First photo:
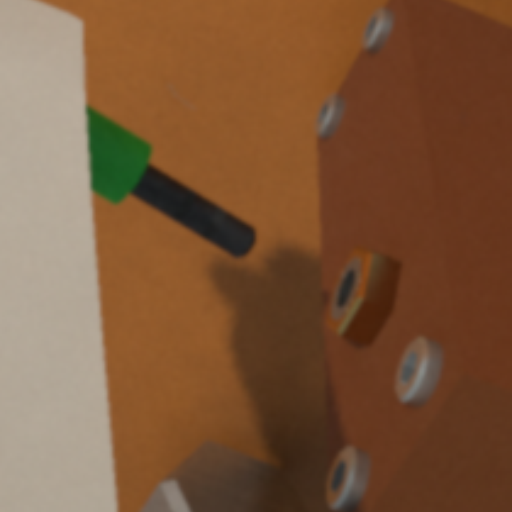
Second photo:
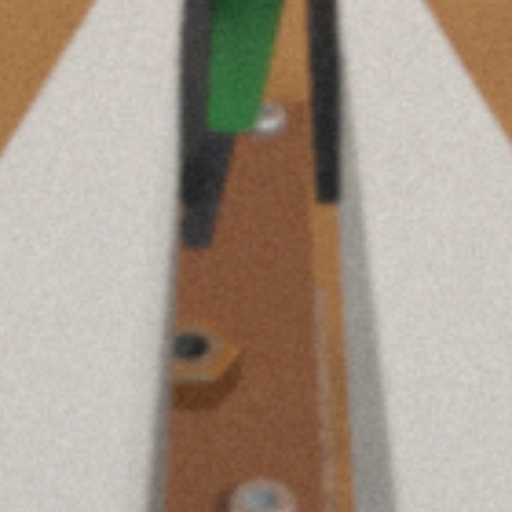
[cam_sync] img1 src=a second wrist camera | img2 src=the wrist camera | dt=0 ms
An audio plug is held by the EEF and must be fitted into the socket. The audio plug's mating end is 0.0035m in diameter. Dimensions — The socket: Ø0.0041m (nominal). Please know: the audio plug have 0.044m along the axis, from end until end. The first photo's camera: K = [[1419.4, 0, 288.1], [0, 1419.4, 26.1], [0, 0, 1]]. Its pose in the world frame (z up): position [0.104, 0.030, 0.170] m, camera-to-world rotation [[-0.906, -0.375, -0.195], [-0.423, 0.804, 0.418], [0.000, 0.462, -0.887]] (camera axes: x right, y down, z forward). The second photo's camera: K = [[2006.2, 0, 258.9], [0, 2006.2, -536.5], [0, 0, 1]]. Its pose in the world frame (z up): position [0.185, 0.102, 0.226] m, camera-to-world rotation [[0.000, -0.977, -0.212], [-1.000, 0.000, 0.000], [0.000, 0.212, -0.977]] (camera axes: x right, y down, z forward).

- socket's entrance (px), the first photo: (346, 288)
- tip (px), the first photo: (249, 245)
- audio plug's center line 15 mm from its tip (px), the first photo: (124, 169)
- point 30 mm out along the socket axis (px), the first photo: (68, 183)
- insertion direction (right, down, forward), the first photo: [0.91, 0.37, 0.20]
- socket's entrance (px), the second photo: (188, 346)
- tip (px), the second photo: (193, 243)
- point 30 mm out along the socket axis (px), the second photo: (185, 62)
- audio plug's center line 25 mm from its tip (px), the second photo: (247, 6)
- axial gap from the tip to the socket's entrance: 11 mm
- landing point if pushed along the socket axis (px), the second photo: (194, 346)
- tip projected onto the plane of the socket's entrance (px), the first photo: (349, 283)
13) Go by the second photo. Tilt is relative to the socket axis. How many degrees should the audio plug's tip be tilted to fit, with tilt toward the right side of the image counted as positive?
12°
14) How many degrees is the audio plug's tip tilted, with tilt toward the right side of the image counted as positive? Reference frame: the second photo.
-12°
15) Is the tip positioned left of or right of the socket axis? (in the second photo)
right
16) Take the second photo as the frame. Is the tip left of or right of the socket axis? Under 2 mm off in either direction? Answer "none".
none
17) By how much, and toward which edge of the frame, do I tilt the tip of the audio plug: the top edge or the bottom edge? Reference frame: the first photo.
10° toward the top edge
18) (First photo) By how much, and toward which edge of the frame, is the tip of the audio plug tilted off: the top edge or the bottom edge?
10° toward the bottom edge
